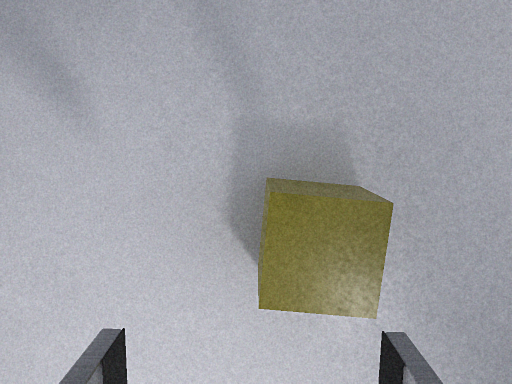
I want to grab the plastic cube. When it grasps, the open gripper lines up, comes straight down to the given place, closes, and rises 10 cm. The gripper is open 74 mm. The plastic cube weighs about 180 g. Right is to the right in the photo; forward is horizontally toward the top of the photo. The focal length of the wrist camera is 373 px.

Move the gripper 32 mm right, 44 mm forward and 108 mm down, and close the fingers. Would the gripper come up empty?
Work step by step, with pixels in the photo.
Open fingertips: (244, 171) and (376, 173)
Their height above the table: 22 mm
Way in: clear.
The fingers overlap it by 37 mm from their tips.
They meet a corner or a slope.
That's too steep for friction to hold.
Answer: Yes.
